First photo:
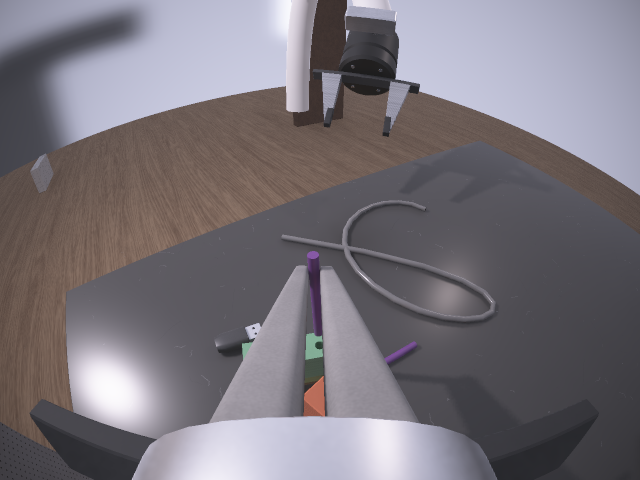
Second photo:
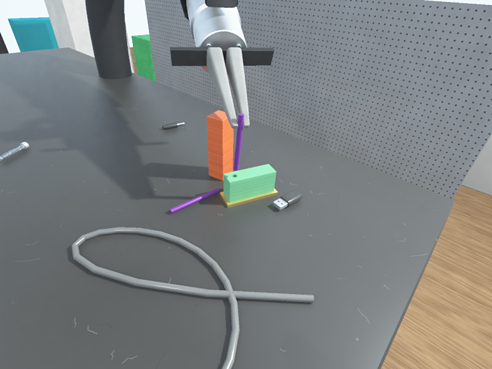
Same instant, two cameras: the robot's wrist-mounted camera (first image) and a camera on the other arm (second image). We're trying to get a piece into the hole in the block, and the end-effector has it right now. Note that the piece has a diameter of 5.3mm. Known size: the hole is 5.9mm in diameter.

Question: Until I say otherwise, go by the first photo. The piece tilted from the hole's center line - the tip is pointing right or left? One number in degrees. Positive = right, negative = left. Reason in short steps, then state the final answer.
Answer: Tip at (318, 332)
50 mm back along its center line: (314, 274)
If it were straight, that would be at (319, 276)
The difference has a component of 5.5 px left
At about 2.1 px/mm, that's 5.5 / 2.1 = 2.6 mm
Its top leans asin(2.6 / 50) = 3° that way, so its tip points right
Final answer: 3

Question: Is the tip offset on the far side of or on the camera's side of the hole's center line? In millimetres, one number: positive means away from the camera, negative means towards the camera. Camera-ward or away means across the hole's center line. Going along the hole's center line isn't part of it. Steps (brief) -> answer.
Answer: The first photo: tip at (318, 332), hole at (319, 345)
The second photo: tip at (236, 169), hole at (234, 175)
Let g be the gap along the axis, d the offset away from the first photo's camera, and s the offset to the right in the first photo
s ≈ -0.7 mm
In the first photo it looks 7.5 mm out along the axis: 0.5 g + 0.87 d = 7.5
In the second photo it looks 7.3 mm out along the axis: 0.83 g - 0.55 d - 0.1 s = 7.3
Solving: g = 10.4 mm, d = 2.6 mm
Final answer: 2.6

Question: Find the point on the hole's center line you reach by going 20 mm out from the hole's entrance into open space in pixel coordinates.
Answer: (320, 327)

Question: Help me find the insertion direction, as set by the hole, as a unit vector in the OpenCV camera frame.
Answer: [-0.01, 0.78, 0.63]

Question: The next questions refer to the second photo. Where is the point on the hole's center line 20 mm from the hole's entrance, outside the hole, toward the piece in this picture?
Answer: (235, 160)

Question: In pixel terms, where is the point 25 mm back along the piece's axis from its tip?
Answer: (237, 148)

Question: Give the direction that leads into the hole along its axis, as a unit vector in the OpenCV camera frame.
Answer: [-0.05, 0.81, 0.58]

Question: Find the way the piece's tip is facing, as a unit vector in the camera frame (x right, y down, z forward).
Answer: [-0.10, 0.80, 0.59]

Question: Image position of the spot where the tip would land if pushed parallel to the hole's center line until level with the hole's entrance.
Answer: (235, 177)

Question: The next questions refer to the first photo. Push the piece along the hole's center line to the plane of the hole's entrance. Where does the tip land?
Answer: (318, 341)

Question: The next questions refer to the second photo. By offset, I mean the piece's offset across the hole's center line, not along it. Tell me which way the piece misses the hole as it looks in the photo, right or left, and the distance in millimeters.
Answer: Right, 1.2 millimeters

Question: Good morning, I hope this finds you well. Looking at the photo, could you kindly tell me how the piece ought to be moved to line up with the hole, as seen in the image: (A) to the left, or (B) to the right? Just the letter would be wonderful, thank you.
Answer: A
